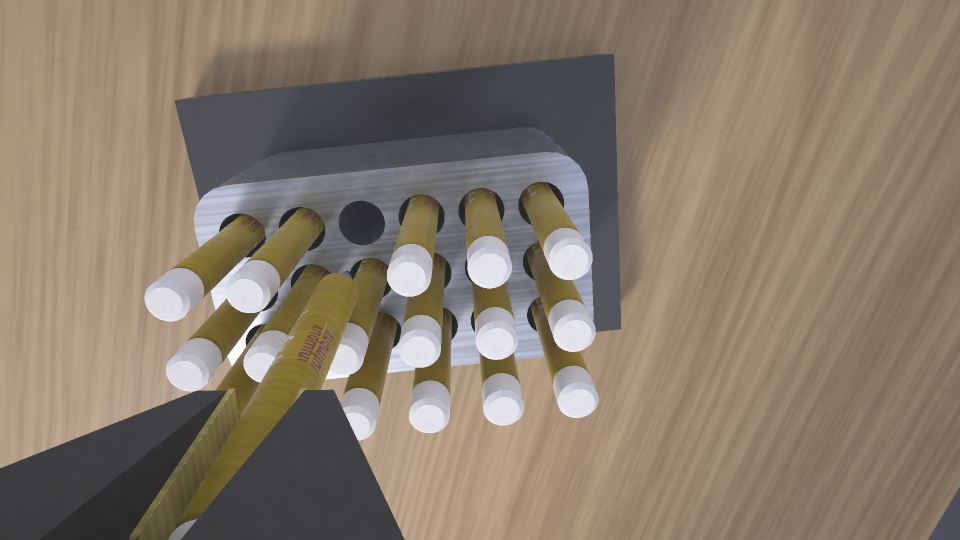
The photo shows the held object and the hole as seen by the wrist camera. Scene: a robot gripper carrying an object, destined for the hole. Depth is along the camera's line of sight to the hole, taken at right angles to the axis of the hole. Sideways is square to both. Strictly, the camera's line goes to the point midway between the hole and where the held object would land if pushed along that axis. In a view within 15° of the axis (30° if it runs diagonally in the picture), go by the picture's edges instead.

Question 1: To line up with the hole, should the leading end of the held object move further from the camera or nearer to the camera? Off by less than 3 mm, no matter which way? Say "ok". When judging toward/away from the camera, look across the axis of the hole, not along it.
nearer
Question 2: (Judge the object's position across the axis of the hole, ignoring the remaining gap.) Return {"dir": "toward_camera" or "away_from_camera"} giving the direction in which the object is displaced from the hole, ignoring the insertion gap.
{"dir": "away_from_camera"}
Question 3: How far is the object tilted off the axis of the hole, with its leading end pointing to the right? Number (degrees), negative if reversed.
0
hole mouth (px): (361, 223)
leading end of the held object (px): (347, 272)
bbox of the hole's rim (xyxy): [338, 200, 385, 245]
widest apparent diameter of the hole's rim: 47 px
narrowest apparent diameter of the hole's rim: 44 px
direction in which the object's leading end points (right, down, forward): [-0.03, -0.33, 0.94]
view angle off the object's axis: 22 degrees
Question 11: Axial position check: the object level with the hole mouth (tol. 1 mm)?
no
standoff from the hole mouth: 22.4 mm
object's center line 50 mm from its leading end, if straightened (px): (290, 389)
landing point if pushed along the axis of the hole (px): (362, 242)
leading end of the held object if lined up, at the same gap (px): (346, 250)
